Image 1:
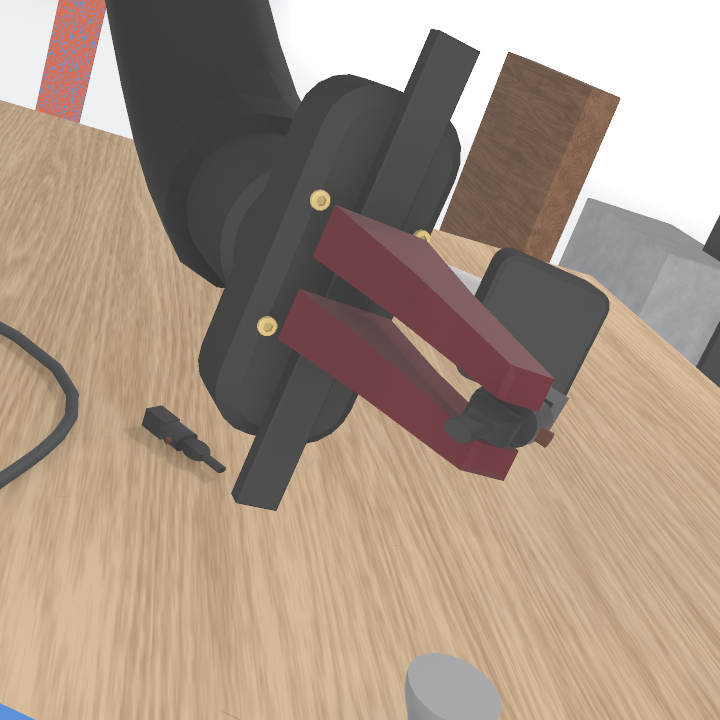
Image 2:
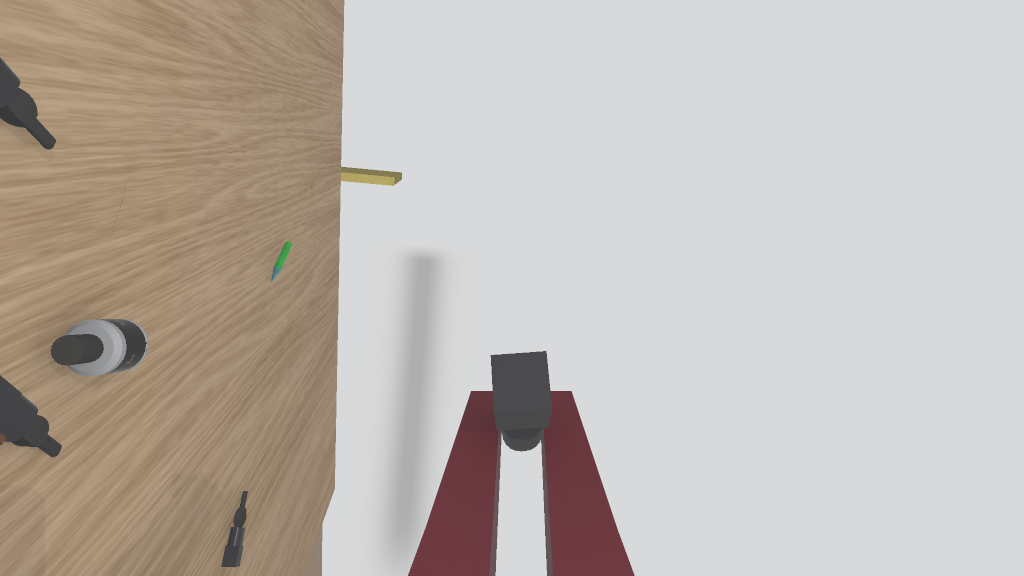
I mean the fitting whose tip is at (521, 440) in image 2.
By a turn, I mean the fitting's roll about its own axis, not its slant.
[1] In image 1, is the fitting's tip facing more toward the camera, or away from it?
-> toward
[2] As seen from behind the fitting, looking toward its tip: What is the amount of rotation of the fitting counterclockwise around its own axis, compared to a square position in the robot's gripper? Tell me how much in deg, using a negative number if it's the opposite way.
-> 4.3
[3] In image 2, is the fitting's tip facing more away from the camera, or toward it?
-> away
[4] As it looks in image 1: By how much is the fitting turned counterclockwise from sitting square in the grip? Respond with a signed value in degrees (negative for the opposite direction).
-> -4.3
